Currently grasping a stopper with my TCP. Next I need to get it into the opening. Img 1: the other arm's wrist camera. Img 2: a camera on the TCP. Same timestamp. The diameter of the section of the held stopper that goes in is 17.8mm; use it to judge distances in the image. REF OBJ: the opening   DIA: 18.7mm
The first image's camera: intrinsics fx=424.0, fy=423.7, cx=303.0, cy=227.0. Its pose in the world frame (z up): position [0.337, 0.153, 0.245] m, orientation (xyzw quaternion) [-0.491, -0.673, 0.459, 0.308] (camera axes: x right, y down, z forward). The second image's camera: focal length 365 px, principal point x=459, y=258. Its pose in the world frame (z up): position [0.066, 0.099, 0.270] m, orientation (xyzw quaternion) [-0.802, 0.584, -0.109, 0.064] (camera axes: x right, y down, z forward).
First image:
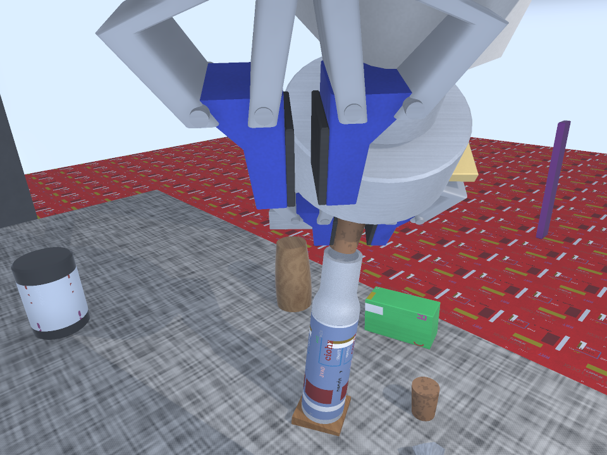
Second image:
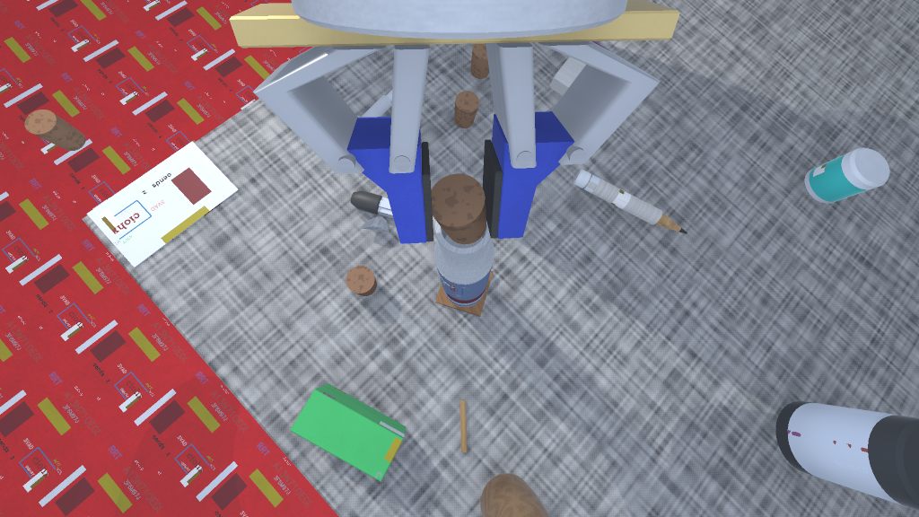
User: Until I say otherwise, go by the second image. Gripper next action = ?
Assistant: Tilt the stopper's tail end 7 degrees right, pivoting on its leading end. Move the stopper 0.9 mm left and 0.8 mm away from the camera. Then slide it straight in.
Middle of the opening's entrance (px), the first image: x=343, y=253
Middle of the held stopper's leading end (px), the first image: x=342, y=247
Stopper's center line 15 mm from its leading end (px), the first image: x=348, y=224
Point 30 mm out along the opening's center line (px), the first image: x=349, y=207
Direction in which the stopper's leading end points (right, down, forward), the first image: [-0.21, 0.89, 0.41]
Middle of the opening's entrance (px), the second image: x=463, y=226
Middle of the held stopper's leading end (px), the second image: x=465, y=224
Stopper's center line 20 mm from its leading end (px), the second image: x=458, y=204
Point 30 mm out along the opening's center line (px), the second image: x=463, y=193
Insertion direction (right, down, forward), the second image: [0.02, 0.27, 0.96]
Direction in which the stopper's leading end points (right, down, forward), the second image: [0.15, 0.25, 0.96]
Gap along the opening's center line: 3.9 mm
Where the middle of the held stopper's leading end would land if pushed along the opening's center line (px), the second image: x=465, y=228
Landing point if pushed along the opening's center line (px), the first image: x=341, y=252
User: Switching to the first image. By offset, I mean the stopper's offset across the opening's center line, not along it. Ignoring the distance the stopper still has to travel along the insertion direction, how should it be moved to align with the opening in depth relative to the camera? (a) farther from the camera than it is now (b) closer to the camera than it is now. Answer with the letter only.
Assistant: b
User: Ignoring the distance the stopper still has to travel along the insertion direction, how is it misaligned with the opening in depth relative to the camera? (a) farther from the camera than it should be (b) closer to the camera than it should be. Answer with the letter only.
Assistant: a
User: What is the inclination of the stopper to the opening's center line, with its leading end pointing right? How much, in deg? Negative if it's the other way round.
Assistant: -7
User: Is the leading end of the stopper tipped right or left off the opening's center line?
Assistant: Left
